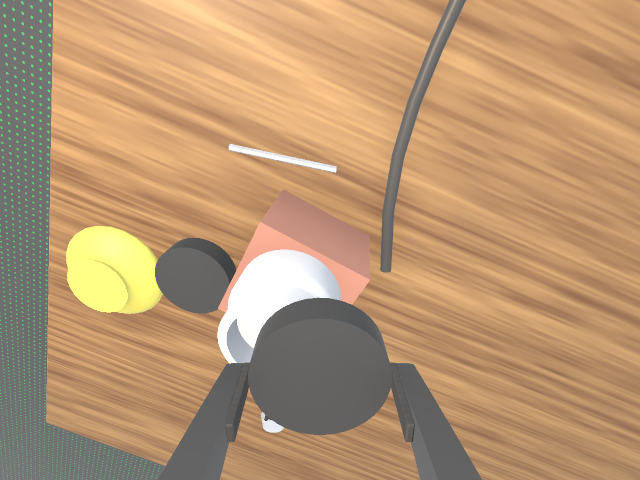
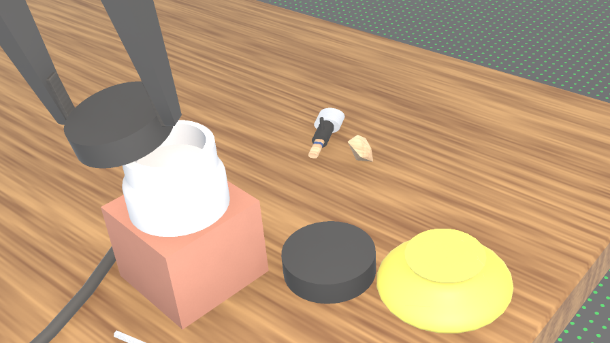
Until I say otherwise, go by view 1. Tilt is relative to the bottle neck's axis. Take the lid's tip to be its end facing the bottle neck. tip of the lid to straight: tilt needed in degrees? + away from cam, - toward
-8°

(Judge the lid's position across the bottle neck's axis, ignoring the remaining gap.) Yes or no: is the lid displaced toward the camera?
Yes

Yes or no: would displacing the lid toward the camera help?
No

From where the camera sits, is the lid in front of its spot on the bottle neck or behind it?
in front

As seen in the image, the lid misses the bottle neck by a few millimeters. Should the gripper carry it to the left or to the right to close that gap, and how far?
To the left, 18.7 mm

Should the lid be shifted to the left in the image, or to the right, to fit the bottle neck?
It should be shifted to the left.

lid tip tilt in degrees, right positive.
-5
